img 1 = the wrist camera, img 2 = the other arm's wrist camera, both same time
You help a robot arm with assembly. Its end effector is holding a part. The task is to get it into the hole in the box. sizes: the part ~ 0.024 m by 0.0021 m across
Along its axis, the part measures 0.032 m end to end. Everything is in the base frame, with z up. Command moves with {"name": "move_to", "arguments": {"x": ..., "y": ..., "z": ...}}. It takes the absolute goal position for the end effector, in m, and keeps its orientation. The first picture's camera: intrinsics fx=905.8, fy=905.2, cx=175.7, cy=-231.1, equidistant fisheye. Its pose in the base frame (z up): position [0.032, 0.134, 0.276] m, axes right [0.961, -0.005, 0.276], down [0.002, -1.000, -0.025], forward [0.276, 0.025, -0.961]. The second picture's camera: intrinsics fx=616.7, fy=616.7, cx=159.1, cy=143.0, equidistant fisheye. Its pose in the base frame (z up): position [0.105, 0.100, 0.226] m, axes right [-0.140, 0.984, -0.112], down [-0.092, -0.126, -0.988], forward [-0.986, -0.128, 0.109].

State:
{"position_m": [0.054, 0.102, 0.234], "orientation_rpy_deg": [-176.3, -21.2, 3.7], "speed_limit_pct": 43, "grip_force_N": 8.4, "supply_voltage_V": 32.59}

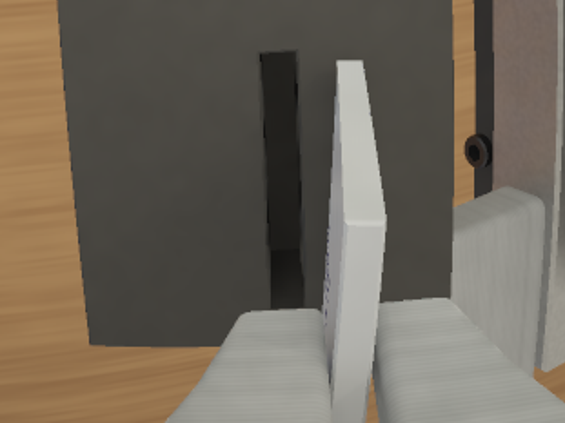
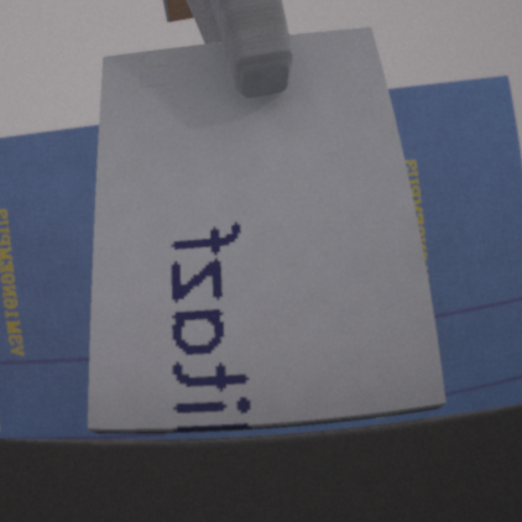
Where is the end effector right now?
[0.054, 0.102, 0.234]
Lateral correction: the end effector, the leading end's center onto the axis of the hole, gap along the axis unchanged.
{"name": "move_to", "arguments": {"x": 0.049, "y": 0.102, "z": 0.232}}
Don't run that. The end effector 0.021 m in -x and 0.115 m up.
{"name": "move_to", "arguments": {"x": 0.033, "y": 0.102, "z": 0.349}}
